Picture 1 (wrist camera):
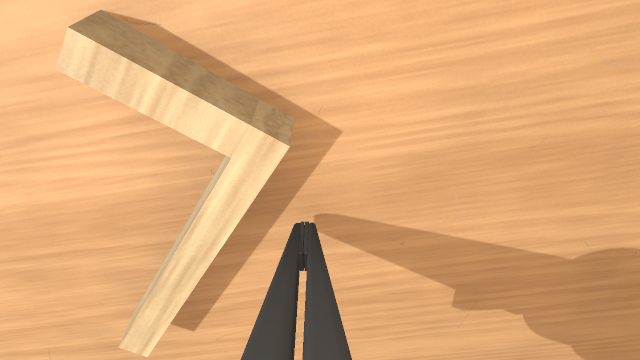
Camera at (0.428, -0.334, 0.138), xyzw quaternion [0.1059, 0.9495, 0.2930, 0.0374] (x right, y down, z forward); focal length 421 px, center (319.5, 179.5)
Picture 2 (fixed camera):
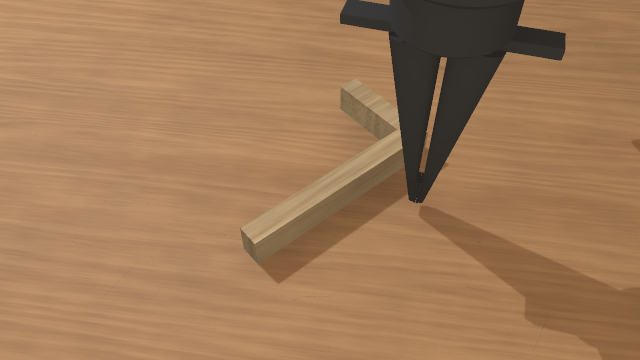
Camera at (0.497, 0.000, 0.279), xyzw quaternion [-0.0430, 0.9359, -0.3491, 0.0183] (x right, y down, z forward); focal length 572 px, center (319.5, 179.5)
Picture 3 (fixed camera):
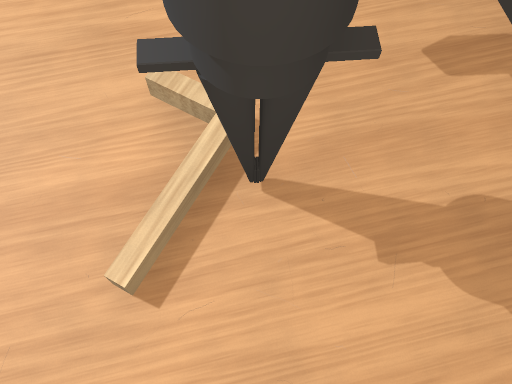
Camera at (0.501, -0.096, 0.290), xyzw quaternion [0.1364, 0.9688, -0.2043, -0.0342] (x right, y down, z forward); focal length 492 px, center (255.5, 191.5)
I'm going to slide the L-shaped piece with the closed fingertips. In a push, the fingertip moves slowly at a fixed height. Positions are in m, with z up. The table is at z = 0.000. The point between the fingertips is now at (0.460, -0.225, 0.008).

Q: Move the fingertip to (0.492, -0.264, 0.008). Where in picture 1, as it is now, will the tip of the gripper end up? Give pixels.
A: (195, 165)

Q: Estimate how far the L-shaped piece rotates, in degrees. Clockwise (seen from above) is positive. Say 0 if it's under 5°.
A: -19

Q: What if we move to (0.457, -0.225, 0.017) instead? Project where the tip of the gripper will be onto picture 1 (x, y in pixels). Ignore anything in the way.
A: (313, 244)

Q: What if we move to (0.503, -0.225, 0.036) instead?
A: (188, 299)

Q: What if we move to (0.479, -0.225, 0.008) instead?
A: (261, 237)

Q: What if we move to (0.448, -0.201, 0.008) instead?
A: (346, 266)
